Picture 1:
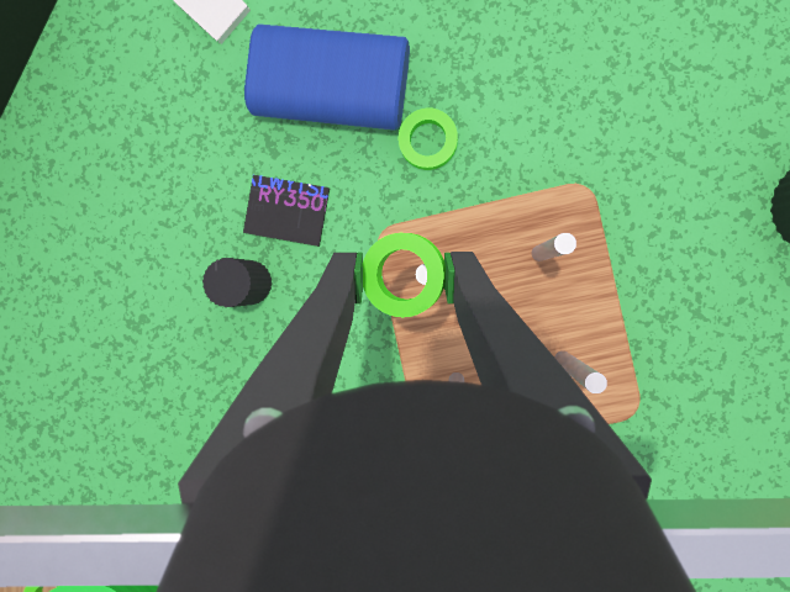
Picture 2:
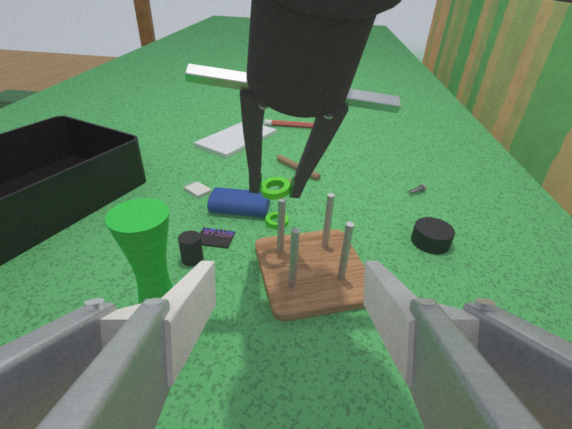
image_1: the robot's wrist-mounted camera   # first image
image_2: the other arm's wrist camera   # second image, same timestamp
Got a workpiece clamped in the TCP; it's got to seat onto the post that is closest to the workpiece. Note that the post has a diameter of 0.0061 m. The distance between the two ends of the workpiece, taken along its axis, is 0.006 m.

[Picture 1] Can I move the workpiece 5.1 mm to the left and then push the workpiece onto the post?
Not yet. That move goes the wrong way. Swing the workpiece's rear end 7° to the right and 4° toward the top of the picture, pivoting on its leading end. Move the workpiece 5.1 mm to the right. Then push it straight on.
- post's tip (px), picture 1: (425, 274)
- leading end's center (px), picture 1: (406, 274)
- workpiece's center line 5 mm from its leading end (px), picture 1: (402, 275)
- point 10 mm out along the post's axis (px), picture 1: (423, 273)
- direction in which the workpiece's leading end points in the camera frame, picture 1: [0.22, -0.09, 0.97]
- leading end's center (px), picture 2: (275, 191)
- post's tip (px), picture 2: (282, 199)
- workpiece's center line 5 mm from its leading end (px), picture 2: (275, 185)
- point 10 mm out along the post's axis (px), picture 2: (282, 188)
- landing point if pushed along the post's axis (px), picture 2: (275, 199)
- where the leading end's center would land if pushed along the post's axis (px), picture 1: (408, 274)
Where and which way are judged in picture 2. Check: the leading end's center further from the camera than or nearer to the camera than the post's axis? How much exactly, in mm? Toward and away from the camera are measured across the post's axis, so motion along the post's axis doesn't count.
0.2 mm nearer
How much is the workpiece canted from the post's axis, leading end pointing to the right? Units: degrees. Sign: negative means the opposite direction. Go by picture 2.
7
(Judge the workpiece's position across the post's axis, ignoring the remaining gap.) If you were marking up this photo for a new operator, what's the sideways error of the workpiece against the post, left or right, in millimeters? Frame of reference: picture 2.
Left, 5.1 mm
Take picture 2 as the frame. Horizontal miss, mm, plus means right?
-5.1 mm
